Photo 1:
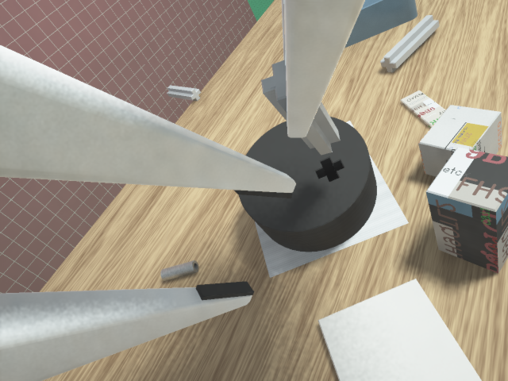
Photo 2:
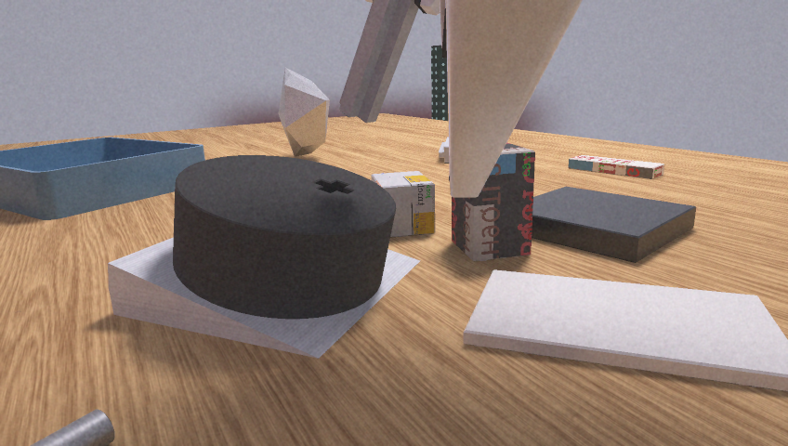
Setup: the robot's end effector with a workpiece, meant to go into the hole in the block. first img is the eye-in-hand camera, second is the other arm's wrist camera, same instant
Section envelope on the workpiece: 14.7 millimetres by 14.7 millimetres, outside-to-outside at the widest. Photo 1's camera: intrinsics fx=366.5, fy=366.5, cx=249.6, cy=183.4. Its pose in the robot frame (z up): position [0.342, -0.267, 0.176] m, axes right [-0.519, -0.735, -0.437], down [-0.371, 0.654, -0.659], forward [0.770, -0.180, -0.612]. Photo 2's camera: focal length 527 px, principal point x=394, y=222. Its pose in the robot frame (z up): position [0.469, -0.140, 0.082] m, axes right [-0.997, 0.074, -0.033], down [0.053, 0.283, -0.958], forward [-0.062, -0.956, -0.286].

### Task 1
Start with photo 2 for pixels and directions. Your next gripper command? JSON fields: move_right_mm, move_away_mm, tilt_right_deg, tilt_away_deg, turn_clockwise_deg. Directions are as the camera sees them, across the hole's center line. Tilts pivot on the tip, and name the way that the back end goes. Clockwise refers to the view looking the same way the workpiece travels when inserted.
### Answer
{"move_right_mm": -4.6, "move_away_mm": -1.5, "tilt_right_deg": -10, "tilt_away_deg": 12, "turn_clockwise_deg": -14}
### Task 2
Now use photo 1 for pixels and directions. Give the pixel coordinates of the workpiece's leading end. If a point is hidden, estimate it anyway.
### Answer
x=324, y=140
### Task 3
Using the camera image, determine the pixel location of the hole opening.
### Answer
x=329, y=169
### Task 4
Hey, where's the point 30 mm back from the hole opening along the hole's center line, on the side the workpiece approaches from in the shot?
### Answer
x=315, y=137
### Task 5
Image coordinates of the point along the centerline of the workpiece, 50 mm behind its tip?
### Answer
x=290, y=92
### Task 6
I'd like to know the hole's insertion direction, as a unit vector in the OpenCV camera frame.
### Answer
[0.40, 0.49, 0.77]
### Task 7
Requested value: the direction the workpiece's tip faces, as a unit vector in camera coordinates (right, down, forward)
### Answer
[0.43, 0.25, 0.87]
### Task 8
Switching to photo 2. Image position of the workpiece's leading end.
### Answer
x=357, y=113
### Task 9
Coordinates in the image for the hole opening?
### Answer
x=333, y=186
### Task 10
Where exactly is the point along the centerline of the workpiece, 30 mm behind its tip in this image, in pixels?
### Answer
x=384, y=35
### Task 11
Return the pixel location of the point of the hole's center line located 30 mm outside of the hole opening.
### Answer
x=345, y=109
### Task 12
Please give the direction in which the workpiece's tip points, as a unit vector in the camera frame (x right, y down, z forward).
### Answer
[-0.35, 0.78, 0.52]
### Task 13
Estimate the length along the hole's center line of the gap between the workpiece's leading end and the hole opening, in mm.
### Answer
29 mm
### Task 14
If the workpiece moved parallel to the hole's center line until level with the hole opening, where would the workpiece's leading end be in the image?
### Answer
x=345, y=186
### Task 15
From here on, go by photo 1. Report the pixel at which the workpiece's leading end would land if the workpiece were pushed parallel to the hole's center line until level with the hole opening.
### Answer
x=337, y=171
